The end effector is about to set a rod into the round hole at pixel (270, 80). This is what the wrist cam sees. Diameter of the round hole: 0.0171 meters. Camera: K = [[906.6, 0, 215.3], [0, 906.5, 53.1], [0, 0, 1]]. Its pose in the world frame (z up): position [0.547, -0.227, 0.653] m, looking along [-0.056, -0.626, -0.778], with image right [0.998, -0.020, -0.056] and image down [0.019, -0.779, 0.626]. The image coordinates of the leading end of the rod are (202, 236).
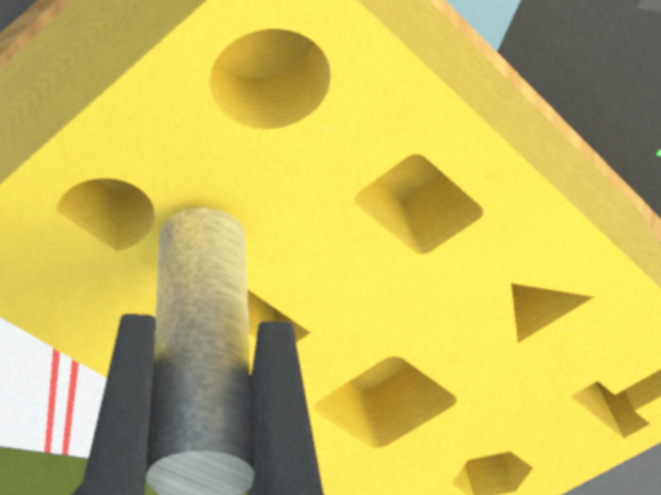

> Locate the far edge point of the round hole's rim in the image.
(274, 129)
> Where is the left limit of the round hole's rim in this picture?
(209, 87)
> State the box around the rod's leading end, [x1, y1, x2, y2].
[159, 208, 244, 263]
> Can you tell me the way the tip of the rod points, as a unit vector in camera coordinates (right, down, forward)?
[-0.01, -0.63, 0.78]
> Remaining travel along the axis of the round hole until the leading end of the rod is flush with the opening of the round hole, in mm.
1 mm
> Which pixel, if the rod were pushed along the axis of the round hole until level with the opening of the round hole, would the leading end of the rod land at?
(201, 232)
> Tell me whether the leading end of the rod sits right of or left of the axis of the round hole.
left
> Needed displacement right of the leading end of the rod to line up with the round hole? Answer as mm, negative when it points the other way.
+13
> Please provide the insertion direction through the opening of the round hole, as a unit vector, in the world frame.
[-0.11, -0.11, -0.99]
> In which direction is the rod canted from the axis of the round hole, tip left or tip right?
right
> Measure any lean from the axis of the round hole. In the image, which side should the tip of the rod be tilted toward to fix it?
Left
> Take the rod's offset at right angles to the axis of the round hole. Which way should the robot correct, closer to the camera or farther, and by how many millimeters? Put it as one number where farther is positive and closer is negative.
-27 mm
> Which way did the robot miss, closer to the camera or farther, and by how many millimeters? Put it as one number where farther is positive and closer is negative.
+27 mm
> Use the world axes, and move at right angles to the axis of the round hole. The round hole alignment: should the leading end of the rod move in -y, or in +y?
+y
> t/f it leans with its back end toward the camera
false
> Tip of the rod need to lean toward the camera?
No
